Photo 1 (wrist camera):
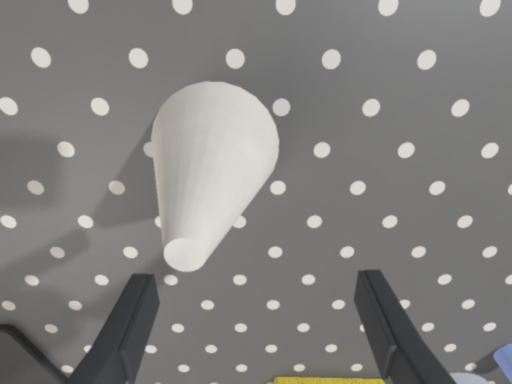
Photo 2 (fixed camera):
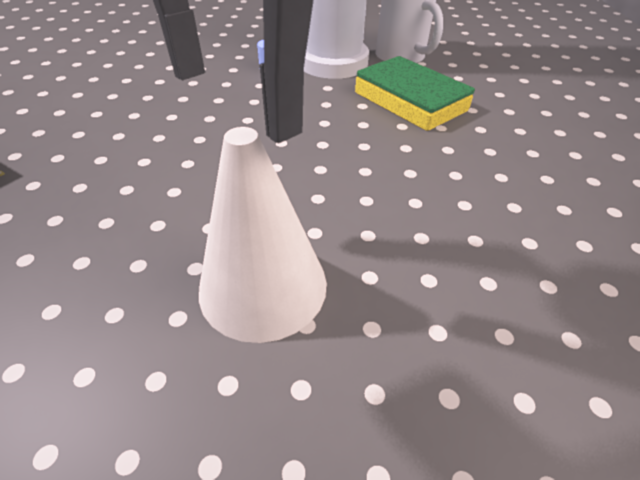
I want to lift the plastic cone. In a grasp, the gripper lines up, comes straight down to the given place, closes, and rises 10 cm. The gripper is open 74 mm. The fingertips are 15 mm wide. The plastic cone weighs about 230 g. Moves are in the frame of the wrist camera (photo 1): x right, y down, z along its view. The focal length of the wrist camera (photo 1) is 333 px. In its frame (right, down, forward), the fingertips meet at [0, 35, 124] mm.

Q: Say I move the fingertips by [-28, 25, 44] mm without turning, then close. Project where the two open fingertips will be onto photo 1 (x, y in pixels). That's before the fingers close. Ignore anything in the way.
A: [128, 311] and [274, 309]

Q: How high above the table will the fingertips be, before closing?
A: 88 mm

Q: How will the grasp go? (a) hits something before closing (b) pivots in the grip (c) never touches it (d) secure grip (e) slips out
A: c

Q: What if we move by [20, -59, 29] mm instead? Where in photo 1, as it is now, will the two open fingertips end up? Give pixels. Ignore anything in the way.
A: [219, 143] and [380, 140]
